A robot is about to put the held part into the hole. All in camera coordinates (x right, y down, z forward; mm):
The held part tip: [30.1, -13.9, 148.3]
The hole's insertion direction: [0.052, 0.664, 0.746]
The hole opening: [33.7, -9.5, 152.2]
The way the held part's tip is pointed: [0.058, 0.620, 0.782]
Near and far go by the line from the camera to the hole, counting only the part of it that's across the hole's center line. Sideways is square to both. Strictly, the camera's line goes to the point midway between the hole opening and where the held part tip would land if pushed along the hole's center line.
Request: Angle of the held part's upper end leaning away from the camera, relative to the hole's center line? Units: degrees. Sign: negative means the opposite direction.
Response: -3
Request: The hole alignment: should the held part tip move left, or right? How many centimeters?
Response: right, 0.33 cm
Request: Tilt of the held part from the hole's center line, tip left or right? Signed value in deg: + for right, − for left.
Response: 0
